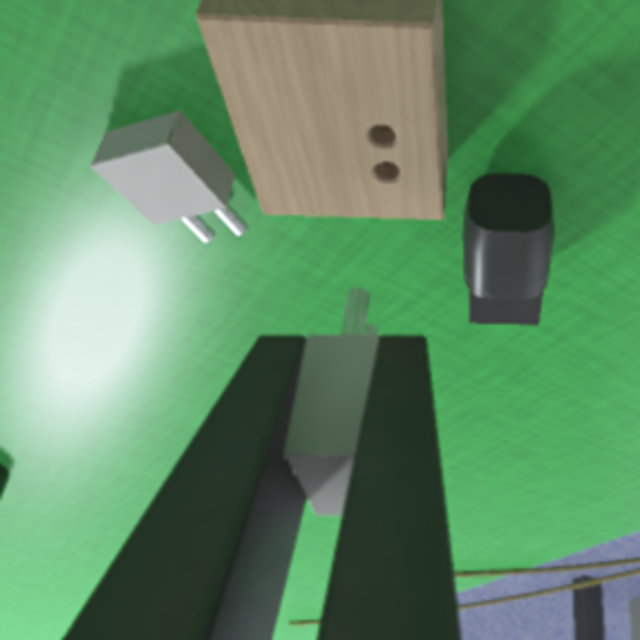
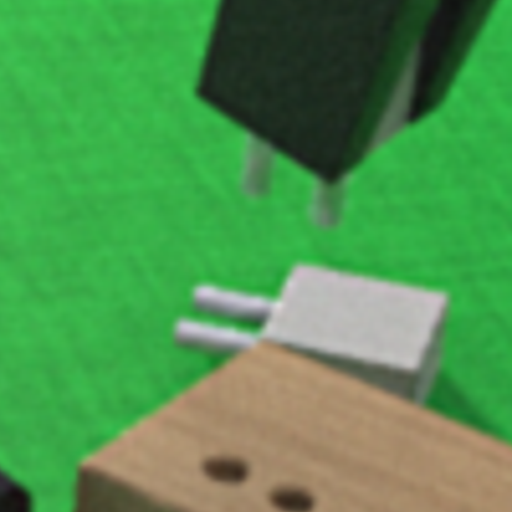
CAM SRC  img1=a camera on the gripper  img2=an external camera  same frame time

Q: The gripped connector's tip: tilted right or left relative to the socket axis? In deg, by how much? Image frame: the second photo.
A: 3 degrees left
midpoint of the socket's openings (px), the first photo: (384,155)
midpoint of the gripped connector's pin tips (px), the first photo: (363,312)
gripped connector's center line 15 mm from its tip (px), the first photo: (350,401)
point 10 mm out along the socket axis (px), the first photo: (378,198)
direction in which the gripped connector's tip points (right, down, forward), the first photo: [0.00, -0.80, 0.60]
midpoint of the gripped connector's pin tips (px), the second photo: (290,204)
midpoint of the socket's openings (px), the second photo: (260,483)
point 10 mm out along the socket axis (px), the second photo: (269,399)
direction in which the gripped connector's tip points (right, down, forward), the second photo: [-0.08, 0.85, 0.52]
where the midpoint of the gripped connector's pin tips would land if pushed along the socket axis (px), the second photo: (259,483)
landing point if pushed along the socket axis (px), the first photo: (384,155)
